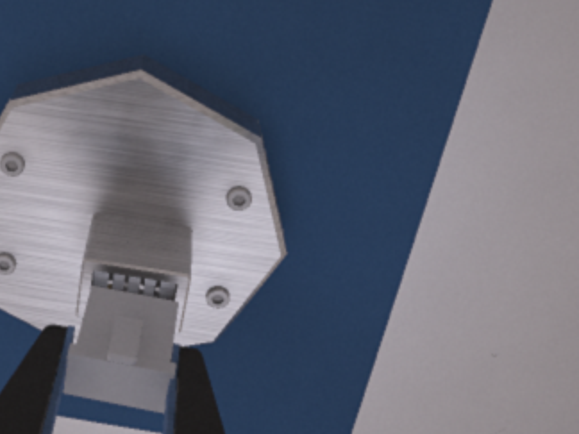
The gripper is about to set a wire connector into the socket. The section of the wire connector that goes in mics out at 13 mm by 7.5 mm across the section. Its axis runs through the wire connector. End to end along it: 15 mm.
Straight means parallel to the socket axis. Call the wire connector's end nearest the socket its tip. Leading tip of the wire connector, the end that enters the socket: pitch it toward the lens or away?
Away

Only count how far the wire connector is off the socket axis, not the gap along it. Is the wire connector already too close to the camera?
Yes

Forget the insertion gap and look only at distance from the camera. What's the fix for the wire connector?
Move it away from the camera.

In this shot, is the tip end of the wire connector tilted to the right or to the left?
It's tilted to the right.

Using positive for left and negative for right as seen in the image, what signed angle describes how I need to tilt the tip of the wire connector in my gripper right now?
2.8°
